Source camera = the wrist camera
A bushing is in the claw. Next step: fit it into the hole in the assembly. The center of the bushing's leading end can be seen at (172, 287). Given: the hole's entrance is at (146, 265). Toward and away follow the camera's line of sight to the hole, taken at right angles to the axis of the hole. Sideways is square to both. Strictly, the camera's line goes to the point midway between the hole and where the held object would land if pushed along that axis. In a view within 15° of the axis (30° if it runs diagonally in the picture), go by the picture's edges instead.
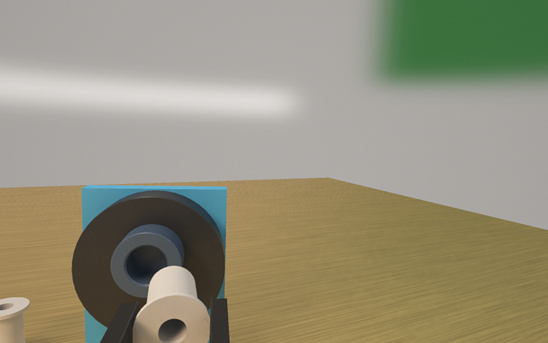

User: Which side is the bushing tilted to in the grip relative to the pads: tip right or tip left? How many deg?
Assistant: 7° left
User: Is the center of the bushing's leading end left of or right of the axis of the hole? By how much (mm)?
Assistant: 13 mm right
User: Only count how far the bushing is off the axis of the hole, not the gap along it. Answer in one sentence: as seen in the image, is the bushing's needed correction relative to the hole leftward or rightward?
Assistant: Its needed correction is leftward.
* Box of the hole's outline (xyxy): [125, 246, 166, 284]
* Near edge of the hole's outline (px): (153, 247)
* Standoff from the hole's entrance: 22 mm
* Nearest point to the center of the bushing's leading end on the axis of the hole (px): (134, 288)
